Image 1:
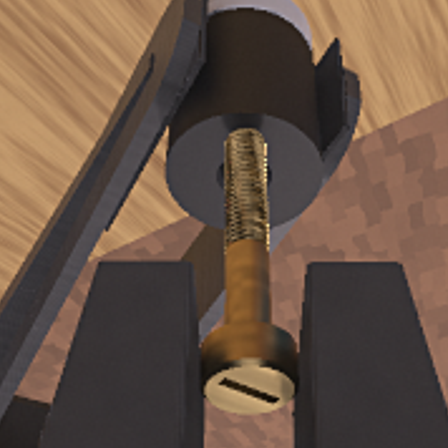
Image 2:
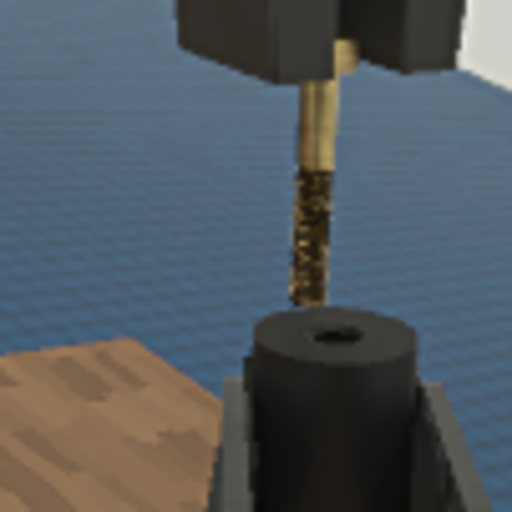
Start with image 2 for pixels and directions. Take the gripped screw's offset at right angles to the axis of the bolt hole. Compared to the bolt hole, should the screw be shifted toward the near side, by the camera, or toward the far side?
Toward the near side, 5 mm.

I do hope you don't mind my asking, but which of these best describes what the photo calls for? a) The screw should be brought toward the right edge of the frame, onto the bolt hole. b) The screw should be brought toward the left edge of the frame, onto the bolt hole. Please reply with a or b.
a

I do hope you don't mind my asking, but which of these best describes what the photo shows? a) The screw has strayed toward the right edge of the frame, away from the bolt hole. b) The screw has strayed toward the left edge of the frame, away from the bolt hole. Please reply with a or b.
b

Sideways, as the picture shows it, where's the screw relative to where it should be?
Too far left
